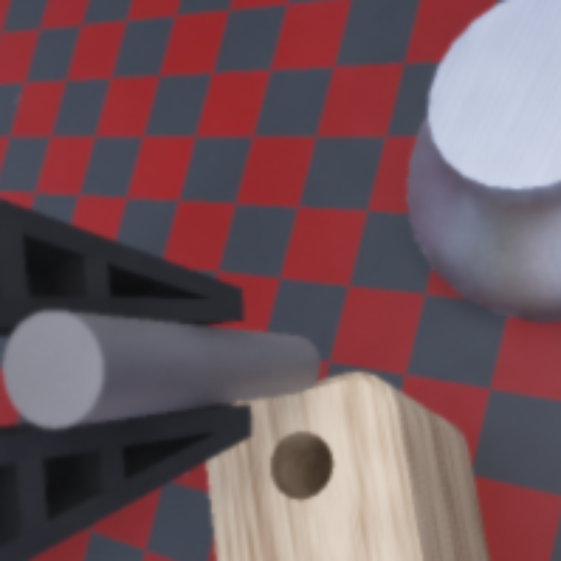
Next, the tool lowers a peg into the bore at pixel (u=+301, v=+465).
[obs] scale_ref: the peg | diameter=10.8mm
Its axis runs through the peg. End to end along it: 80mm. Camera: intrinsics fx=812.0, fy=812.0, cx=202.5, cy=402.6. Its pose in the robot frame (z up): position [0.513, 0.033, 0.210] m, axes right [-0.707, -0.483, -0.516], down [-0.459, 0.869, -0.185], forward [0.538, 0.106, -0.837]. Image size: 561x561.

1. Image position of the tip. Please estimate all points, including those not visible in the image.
(291, 364)
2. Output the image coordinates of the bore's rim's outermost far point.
(272, 452)
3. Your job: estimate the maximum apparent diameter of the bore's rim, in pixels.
69 px
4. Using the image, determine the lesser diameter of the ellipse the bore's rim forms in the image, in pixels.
63 px
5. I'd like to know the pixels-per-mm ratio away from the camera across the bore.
5.0
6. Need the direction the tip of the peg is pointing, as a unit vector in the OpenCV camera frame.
[0.38, -0.05, 0.92]
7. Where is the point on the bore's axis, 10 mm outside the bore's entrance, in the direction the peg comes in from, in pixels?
(276, 458)
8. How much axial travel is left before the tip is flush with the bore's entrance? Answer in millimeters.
3.4 mm
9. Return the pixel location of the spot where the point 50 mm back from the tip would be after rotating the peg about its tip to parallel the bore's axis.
(129, 279)
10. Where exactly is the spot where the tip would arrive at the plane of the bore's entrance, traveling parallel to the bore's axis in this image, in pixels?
(299, 368)
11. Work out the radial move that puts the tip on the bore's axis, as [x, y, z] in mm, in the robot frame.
[-10.1, 15.0, 0.0]
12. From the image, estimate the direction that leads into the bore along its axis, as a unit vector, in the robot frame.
[0.00, 0.00, -1.00]
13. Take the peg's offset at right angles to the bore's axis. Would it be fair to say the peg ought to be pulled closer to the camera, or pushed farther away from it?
pulled
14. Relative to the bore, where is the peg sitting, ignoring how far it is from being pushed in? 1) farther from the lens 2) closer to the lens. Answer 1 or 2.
1
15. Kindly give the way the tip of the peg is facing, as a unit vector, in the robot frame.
[0.25, -0.13, -0.96]
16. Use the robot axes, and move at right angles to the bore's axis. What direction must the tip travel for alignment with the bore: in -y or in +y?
+y
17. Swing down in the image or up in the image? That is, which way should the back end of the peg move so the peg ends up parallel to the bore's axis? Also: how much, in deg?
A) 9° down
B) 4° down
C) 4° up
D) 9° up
D
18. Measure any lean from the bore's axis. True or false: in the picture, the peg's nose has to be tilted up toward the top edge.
False
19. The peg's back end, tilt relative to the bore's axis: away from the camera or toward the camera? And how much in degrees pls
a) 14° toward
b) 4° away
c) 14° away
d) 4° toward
a
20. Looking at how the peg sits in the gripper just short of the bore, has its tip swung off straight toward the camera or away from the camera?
Its tip has swung 14° away from the camera.
